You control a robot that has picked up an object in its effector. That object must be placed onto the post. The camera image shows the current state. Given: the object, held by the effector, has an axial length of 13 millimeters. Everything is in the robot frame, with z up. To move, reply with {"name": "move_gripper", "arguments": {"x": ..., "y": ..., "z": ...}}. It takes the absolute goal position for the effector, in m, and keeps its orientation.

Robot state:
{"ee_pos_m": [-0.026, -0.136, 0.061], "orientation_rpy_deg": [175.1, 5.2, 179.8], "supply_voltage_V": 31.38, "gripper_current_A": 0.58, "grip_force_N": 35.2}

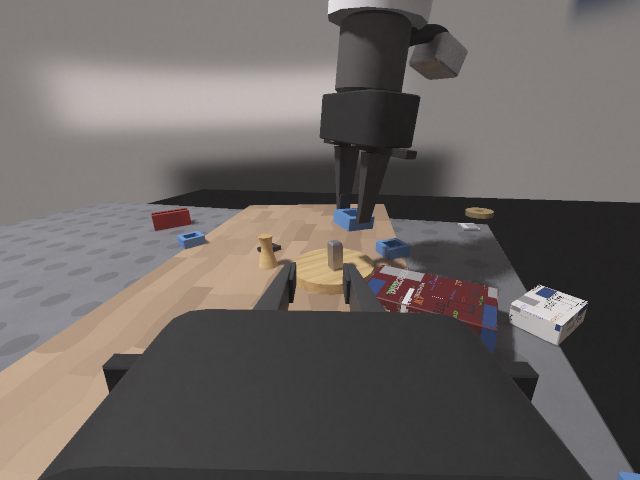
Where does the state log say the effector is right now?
[-0.026, -0.136, 0.061]
